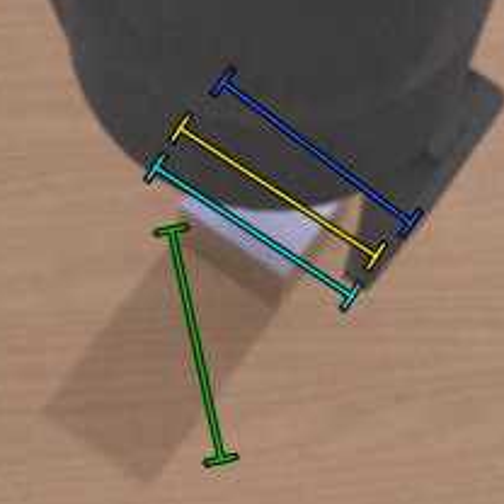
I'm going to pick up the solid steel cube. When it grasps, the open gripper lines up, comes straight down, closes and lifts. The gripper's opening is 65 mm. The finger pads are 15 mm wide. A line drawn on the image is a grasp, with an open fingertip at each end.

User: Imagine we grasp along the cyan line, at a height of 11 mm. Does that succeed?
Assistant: Yes
